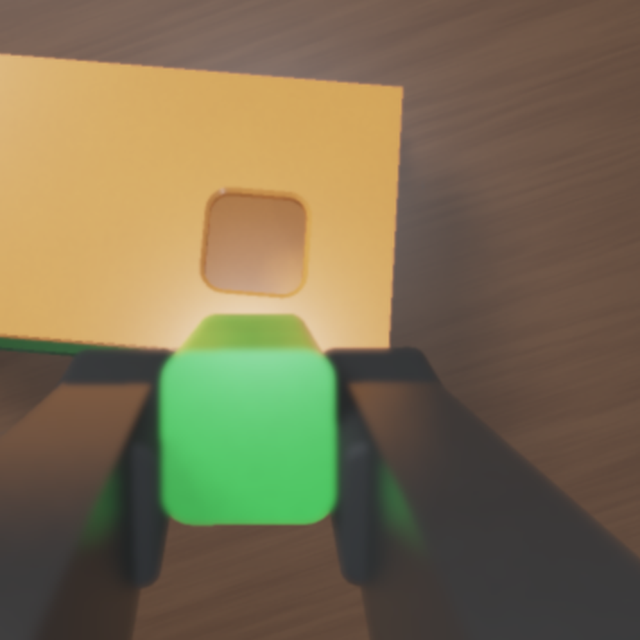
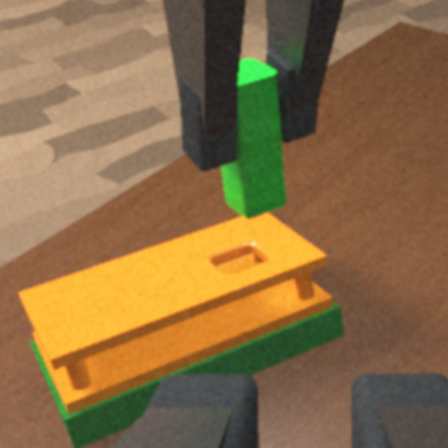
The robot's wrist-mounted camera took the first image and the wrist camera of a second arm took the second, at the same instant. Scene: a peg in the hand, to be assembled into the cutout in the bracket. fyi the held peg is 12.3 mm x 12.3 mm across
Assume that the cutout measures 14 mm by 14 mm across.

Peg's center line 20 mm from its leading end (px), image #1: (250, 400)

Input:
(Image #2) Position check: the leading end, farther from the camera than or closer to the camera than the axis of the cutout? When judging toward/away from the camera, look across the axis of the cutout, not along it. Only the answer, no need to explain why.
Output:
Closer

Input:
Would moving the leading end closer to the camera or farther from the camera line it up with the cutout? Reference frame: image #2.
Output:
Farther
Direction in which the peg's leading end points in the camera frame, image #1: [0.00, 0.03, 1.00]
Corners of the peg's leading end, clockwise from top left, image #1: (197, 313), (307, 313), (308, 423), (197, 424)
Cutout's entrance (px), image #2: (239, 257)
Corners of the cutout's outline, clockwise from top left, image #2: (207, 256), (250, 241), (272, 258), (226, 275)

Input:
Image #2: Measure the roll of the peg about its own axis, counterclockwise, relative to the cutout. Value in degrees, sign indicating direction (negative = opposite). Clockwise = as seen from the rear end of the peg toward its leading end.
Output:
+5
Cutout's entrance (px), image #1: (256, 241)

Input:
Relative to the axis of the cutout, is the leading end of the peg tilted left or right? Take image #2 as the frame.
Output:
Left

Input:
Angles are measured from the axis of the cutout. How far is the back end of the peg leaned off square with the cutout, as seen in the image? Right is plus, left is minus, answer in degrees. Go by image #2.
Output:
3°
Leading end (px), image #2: (256, 202)
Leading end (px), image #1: (252, 368)
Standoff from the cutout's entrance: 23.1 mm
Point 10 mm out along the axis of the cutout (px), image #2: (233, 226)
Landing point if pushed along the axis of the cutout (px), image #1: (252, 370)
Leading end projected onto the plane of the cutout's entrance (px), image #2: (269, 281)
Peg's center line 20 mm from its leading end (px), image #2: (248, 130)
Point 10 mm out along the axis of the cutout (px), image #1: (256, 229)

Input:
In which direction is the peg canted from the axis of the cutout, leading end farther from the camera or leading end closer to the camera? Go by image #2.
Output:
Farther

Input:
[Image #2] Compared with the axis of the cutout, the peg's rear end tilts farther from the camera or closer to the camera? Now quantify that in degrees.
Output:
8 degrees closer
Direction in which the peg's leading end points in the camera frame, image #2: [0.05, 0.81, 0.58]

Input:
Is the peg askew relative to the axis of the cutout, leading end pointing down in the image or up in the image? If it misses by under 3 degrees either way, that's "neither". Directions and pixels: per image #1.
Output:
Up

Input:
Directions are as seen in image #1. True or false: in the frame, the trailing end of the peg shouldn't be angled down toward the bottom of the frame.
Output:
True
